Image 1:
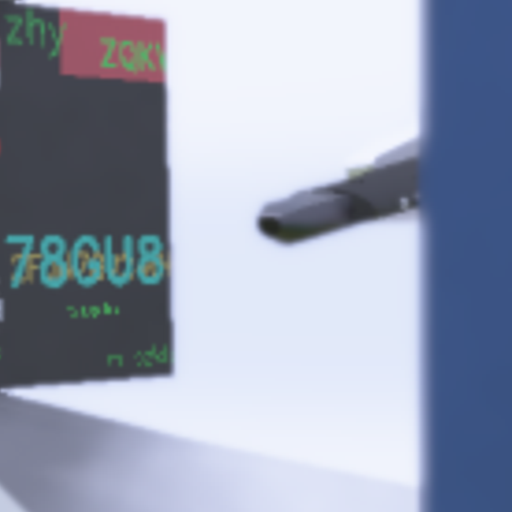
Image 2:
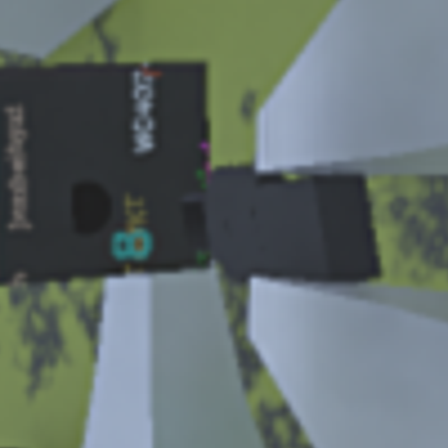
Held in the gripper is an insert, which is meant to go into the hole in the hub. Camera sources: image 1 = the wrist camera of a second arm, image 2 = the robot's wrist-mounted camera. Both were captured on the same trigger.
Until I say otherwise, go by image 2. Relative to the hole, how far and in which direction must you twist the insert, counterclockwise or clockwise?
Twist it 8° clockwise.

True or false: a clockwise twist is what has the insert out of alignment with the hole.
False

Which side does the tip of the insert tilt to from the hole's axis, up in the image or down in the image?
Down

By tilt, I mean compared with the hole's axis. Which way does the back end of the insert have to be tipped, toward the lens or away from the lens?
Away from the lens

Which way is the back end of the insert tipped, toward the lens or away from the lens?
Toward the lens

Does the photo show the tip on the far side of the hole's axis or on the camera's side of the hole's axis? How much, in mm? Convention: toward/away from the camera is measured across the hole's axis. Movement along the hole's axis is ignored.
Far side, 2.1 mm

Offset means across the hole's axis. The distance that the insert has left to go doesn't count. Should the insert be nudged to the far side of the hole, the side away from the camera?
No
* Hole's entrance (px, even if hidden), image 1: (117, 205)
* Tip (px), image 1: (267, 224)
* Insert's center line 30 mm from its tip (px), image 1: (399, 188)
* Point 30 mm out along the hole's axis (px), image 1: (291, 207)
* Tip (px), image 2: (192, 221)
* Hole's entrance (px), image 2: (87, 207)
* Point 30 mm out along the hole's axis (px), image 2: (193, 225)
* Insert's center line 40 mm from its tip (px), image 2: (324, 227)
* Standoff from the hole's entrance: 25.4 mm
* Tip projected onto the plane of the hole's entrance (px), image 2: (102, 207)
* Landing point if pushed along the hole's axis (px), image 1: (118, 224)

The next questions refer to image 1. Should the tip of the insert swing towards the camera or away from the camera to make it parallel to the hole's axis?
Away

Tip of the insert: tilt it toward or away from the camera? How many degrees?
Away, 4°
